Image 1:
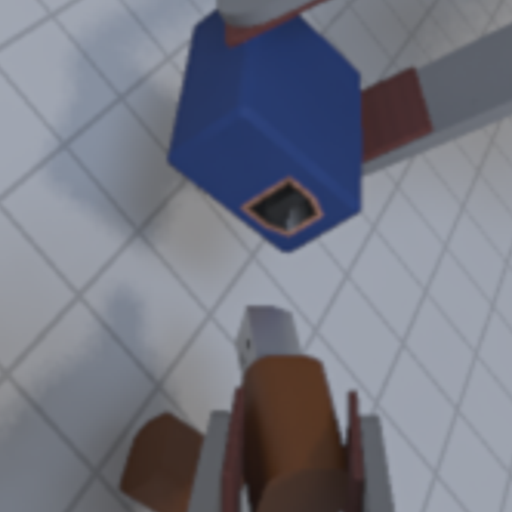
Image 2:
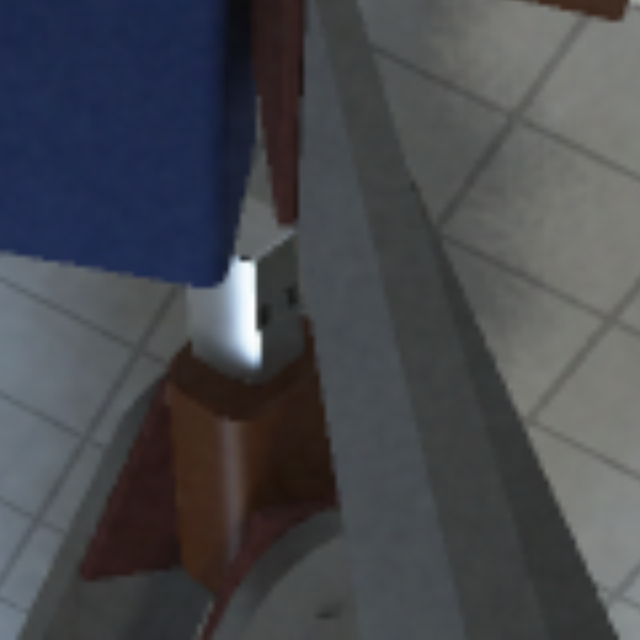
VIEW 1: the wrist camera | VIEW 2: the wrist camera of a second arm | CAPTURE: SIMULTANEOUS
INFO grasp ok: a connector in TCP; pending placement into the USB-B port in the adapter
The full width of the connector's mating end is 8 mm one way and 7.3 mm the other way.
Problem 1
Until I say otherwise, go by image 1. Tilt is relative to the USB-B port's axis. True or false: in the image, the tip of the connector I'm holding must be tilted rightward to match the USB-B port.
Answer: True
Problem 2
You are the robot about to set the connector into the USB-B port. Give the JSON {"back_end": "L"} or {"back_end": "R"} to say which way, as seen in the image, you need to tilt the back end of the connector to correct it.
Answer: {"back_end": "L"}
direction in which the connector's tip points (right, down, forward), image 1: [-0.21, -0.60, 0.78]
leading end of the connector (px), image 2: (243, 228)
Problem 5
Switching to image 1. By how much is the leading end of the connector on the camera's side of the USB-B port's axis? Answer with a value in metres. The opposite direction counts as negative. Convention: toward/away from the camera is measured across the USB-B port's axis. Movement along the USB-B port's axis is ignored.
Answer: -0.0123
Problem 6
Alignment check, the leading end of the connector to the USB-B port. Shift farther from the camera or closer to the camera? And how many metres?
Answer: 0.0123 m closer
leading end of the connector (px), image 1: (264, 323)
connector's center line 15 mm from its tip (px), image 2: (254, 383)
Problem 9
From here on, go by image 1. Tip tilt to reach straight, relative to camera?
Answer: 4° toward the camera.
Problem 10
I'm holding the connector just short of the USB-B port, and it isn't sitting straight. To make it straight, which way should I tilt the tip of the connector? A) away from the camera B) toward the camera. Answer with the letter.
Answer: B
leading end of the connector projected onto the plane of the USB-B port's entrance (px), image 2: (245, 120)
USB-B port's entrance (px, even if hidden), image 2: (137, 196)
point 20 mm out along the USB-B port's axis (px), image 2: (140, 378)
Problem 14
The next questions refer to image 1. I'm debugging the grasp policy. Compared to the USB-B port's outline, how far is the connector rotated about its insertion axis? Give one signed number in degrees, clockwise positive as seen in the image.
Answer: -34°
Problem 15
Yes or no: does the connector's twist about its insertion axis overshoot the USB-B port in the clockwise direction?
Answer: No
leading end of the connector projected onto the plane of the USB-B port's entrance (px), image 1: (268, 263)
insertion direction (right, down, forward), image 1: [0.01, -0.65, 0.76]
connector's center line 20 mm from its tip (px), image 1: (287, 434)
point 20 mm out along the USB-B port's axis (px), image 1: (278, 313)
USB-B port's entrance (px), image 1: (285, 209)
